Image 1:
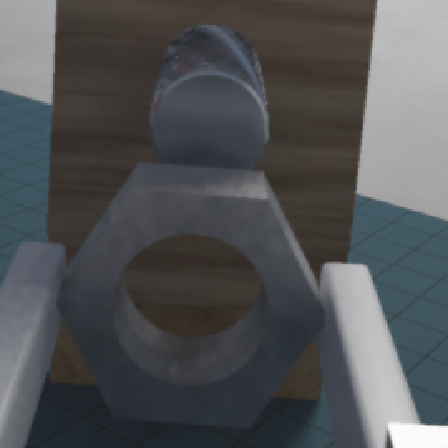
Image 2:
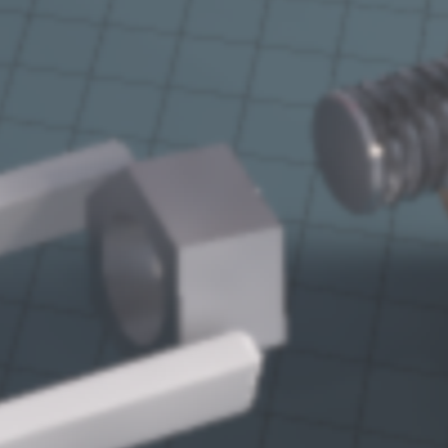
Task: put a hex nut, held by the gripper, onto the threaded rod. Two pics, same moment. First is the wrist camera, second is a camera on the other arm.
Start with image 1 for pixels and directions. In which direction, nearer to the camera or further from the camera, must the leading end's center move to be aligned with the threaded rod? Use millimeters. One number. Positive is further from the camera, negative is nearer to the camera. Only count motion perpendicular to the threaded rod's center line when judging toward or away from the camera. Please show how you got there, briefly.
Image 1: leading end at (193, 270), threaded rod at (209, 129)
Image 2: leading end at (232, 256), threaded rod at (341, 154)
Let g be the gap along the axis, d the offset away from image 1's camera, and s the offset to the right in image 1
s ≈ -1.3 mm
In image 1 it looks 17.0 mm out along the axis: 0.29 g + 0.96 d + 0.02 s = 17.0
In image 2 it looks 15.8 mm out along the axis: 0.91 g + 0.32 d - 0.27 s = 15.8
Solving: g = 12.0 mm, d = 14.1 mm
So: -14.1
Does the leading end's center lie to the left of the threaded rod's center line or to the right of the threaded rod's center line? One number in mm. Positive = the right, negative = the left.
-1.3
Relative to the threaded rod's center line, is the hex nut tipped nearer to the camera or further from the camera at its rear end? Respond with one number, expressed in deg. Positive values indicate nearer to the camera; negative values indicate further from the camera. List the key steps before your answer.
If it were straight, the hex nut would be seen about 25° from end-on
It's seen about 18° from end-on
Its rear end leans 25 - 18 = 7° nearer to the camera, so its leading end points further from the camera
So: 7
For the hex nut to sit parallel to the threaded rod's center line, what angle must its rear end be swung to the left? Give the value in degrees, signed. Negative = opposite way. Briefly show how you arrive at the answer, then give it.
Leading end at (193, 270)
10 mm back along its center line: (191, 298)
If it were straight, that would be at (191, 308)
The difference has a component of 0.7 px to the left
At about 8.98 px/mm, that's 0.7 / 8.98 = 0.1 mm
Its rear end leans asin(0.1 / 10) = 1° that way, so its leading end points to the right
So: -1
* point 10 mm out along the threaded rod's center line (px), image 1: (208, 153)
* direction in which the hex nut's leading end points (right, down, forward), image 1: [0.00, -0.11, 0.99]
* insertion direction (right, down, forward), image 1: [0.00, -0.22, 0.98]
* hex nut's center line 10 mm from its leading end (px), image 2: (158, 272)
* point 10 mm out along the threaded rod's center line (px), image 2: (264, 178)
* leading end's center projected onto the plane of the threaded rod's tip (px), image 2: (320, 229)
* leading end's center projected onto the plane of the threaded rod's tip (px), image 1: (195, 231)
